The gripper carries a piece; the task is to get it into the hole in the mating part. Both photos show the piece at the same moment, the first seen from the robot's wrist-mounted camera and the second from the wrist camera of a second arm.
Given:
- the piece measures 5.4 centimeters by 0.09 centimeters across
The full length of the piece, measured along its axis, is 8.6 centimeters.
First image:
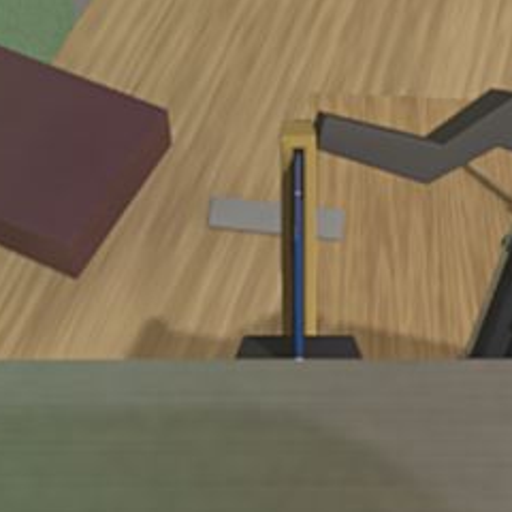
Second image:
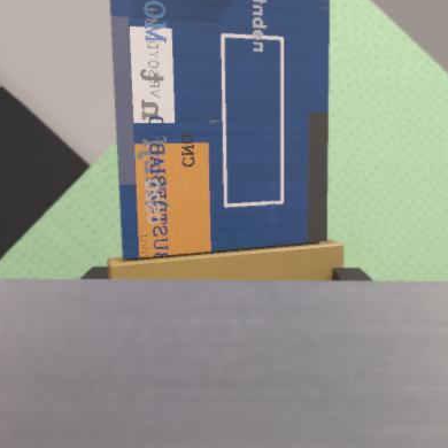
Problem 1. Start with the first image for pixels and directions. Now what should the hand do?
It's lined up and straight, so push it straight in.
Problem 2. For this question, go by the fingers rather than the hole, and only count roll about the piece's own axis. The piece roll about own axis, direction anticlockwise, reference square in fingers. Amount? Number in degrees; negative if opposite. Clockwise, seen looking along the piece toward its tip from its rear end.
0
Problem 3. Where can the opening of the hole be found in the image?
[298, 274]
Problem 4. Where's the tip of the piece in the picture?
[298, 274]
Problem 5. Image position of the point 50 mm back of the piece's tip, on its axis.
[298, 350]
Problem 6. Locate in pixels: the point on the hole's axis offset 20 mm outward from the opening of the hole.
[298, 299]
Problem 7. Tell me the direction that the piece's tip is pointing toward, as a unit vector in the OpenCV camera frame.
[0.01, -0.20, 0.98]
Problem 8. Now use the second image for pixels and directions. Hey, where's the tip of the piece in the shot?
[231, 249]
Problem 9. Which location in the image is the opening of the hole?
[231, 250]
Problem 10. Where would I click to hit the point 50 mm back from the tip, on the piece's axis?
[227, 43]
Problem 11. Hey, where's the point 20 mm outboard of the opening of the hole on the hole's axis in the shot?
[229, 170]
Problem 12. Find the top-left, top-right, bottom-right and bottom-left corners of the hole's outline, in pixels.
[120, 259], [325, 240], [329, 242], [121, 261]
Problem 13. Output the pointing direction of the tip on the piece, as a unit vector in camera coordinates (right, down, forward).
[0.02, 0.99, 0.14]
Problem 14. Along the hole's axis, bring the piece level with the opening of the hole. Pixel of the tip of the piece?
[231, 250]
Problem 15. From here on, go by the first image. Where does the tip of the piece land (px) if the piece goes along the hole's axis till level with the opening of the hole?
[298, 274]
